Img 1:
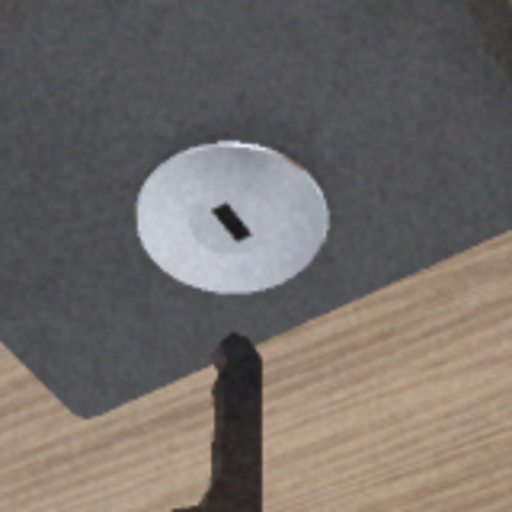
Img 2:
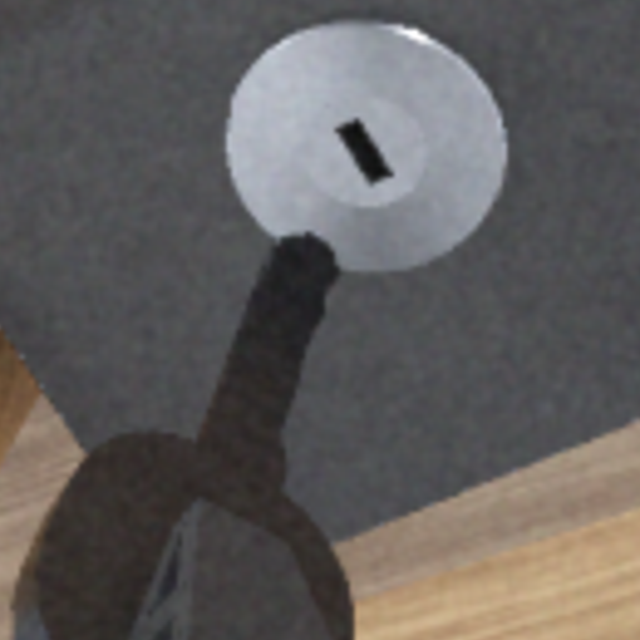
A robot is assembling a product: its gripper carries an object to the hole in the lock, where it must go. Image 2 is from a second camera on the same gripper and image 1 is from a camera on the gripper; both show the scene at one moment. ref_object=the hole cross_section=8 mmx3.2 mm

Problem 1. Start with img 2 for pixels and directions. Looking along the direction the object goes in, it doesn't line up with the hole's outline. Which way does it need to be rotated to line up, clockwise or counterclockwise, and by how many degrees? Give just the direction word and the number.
clockwise 30

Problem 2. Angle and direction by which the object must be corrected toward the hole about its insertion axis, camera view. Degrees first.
30° clockwise

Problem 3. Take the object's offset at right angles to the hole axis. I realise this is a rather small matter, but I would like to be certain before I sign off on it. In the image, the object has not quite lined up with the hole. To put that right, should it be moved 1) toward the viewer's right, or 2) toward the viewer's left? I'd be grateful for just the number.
1

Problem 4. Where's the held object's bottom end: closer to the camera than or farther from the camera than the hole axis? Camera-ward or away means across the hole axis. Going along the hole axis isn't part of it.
closer

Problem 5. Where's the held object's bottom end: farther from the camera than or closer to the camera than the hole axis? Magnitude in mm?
2.9 mm closer

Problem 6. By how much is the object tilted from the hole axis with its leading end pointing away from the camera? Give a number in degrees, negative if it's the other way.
-1

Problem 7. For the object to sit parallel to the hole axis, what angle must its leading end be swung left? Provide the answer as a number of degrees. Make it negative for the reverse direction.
+3

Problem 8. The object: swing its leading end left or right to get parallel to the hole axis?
left

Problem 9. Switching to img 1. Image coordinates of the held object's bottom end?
(235, 340)

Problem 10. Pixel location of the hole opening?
(231, 222)

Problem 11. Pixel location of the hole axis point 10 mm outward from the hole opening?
(226, 264)

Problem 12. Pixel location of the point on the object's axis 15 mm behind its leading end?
(232, 422)

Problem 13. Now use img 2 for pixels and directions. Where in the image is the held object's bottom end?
(313, 247)

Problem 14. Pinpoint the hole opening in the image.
(364, 151)

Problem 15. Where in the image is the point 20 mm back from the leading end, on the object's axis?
(264, 390)

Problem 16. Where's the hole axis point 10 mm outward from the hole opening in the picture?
(352, 205)

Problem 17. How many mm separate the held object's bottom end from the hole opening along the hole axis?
22.4 mm

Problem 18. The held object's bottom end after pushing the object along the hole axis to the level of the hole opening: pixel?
(344, 123)

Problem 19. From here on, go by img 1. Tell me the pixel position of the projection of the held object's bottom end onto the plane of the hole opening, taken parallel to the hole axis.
(246, 238)

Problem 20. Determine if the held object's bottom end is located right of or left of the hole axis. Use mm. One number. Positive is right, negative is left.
+2.6
